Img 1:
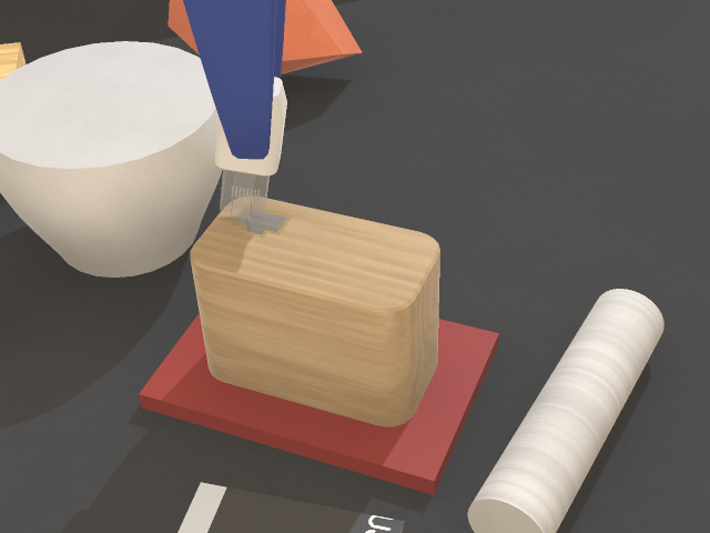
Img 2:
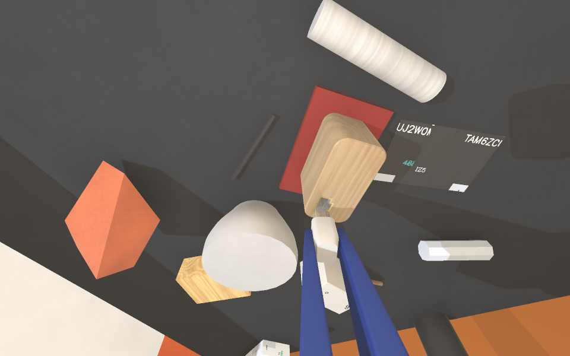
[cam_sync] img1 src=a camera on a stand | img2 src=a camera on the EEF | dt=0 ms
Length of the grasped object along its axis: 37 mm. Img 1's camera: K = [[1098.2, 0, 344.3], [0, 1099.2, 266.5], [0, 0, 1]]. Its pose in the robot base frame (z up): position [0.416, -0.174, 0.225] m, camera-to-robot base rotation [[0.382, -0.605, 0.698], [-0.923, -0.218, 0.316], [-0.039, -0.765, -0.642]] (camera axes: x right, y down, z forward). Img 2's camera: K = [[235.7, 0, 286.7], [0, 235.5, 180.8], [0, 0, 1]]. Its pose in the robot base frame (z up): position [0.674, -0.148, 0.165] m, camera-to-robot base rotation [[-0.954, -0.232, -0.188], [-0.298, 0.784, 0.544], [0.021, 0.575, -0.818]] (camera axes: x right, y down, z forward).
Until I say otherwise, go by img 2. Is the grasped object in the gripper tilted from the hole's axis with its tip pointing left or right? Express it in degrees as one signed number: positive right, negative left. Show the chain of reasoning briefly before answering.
Tip at (319, 214)
30 mm back along its center line: (325, 244)
If it were straight, that would be at (327, 251)
The difference has a component of 0.4 px left
At about 1.83 px/mm, that's 0.4 / 1.83 = 0.2 mm
Its back end leans asin(0.2 / 30) = 0° that way
Answer: 0
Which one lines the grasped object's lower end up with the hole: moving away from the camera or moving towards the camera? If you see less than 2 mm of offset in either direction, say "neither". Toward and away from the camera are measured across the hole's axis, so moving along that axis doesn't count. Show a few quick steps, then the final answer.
Img 2: tip at (319, 214), hole at (322, 205)
Img 1: tip at (243, 207), hole at (261, 220)
Let g be the gap along the axis, d the offset away from img 2's camera, and s the offset to the right in img 2
s ≈ -2.7 mm
In img 2 it looks 5.3 mm out along the axis: 0.67 g + 0.74 d + 0.01 s = 5.3
In img 1 it looks -4.6 mm across the axis (right is positive): -1.0 d + 0.02 s = -4.6
Solving: g = 2.9 mm, d = 4.5 mm
Answer: Towards
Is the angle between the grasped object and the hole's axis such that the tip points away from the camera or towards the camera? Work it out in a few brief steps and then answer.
If it were straight, the grasped object would be seen about 44° from end-on
It's seen about 33° from end-on
Its back end leans 44 - 33 = 11° towards the camera, so its tip points away from the camera
Answer: Away
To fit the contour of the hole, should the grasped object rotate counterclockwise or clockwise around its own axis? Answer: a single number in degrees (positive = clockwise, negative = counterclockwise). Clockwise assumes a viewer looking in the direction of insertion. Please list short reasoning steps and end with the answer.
Across its tip, its midline runs from (313, 214) to (326, 214)
Matched to the hole, that would run from (313, 212) to (326, 215)
So it's rolled about 18° counterclockwise
Answer: 18
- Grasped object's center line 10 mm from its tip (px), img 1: (246, 176)
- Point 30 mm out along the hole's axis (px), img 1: (251, 124)
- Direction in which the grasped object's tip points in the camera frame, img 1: [-0.14, 0.78, 0.61]
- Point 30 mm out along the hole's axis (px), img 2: (329, 240)
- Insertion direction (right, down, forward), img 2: [-0.02, -0.58, 0.82]
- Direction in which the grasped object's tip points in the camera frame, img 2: [0.03, -0.42, 0.91]
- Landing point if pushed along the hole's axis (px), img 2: (319, 211)
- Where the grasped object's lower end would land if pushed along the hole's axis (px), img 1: (244, 216)
